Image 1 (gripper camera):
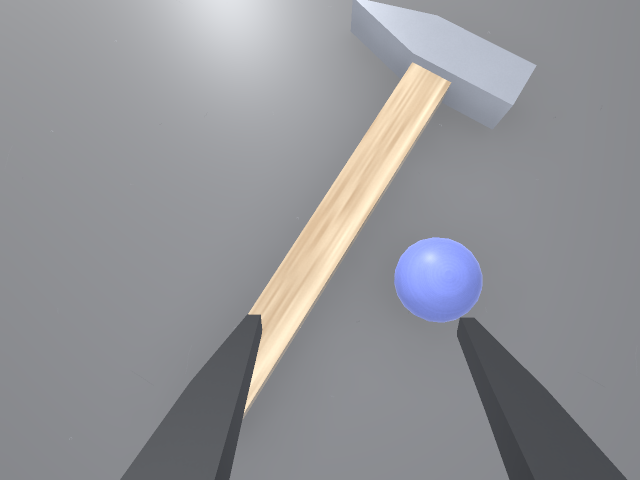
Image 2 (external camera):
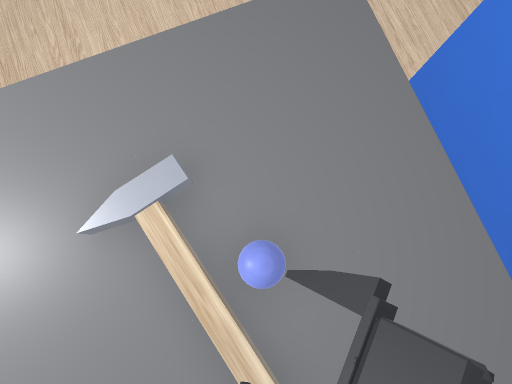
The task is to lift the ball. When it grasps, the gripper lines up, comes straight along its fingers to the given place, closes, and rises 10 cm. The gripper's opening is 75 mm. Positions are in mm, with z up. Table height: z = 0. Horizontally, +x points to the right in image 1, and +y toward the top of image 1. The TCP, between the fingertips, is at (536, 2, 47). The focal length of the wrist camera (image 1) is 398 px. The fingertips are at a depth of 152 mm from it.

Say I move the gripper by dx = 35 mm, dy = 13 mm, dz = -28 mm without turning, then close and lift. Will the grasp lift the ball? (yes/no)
yes
